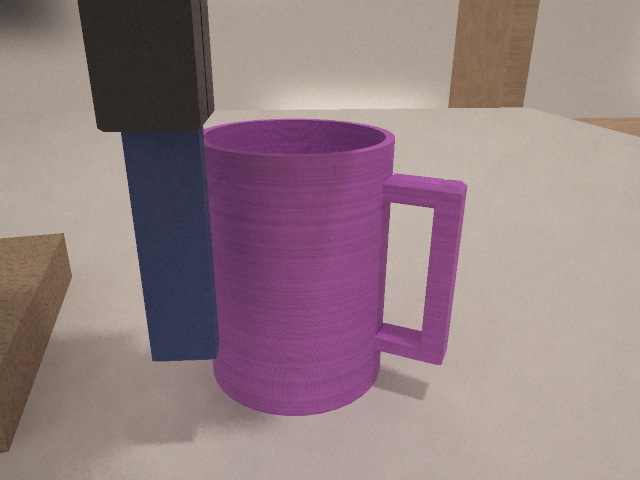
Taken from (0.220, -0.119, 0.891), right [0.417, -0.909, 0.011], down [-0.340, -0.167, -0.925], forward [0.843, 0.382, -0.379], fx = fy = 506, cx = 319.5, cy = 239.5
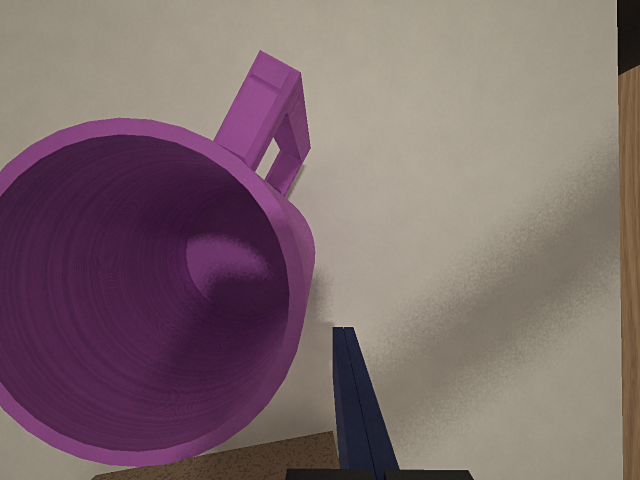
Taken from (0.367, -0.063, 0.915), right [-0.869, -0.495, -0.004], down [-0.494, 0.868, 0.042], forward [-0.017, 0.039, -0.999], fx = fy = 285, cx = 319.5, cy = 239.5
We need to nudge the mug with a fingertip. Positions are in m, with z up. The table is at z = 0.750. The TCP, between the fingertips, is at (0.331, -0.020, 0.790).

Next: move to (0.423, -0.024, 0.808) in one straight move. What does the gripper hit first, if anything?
The mug

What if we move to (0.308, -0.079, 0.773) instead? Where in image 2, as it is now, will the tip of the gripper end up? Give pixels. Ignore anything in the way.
(439, 257)

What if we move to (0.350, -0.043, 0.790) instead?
(332, 285)

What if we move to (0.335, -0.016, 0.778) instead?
(329, 341)

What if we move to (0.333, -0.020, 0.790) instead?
(339, 347)

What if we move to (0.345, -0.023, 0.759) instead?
(320, 309)

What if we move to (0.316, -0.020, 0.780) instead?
(368, 355)
